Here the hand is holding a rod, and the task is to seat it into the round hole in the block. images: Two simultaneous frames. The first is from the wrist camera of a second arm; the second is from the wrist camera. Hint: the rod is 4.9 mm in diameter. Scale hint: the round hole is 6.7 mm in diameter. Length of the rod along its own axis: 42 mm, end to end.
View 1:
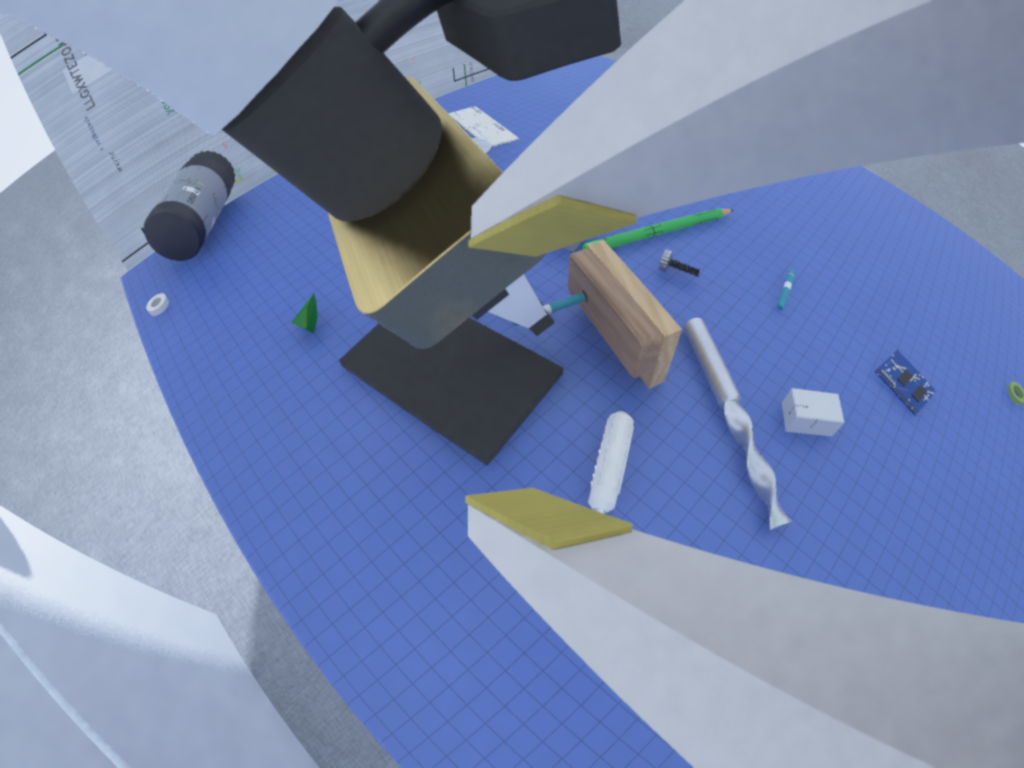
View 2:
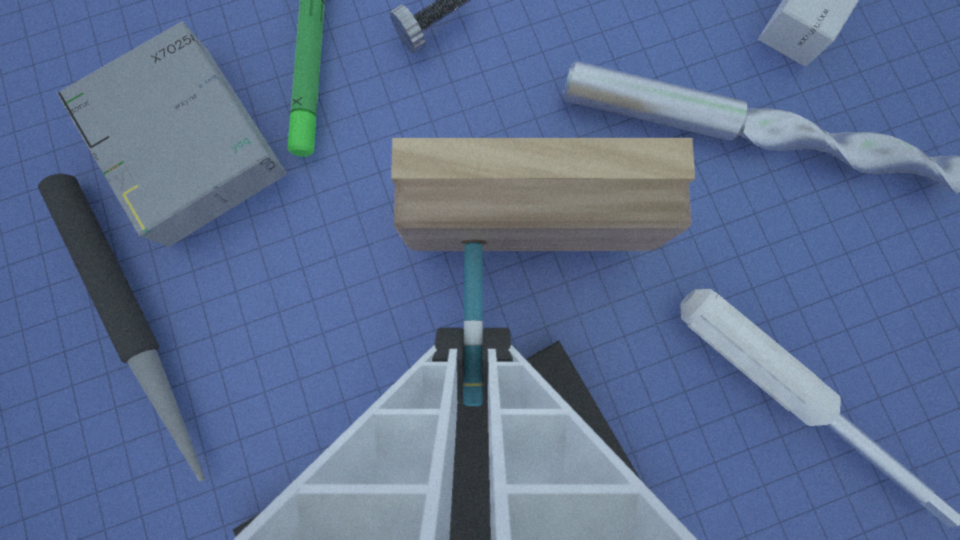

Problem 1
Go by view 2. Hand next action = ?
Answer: It's lined up and straight, so push it straight in.
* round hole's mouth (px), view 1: (584, 296)
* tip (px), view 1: (583, 296)
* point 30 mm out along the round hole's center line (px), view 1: (534, 314)
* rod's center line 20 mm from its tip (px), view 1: (550, 308)
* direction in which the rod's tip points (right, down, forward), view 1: [0.91, -0.36, 0.21]
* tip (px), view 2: (473, 243)
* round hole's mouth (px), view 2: (474, 242)
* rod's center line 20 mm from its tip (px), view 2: (473, 318)
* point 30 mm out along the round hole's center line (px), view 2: (474, 356)
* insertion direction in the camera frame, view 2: [0.00, -0.99, 0.17]
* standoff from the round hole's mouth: 0.2 mm
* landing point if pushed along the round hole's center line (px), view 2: (473, 242)
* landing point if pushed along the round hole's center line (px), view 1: (584, 296)
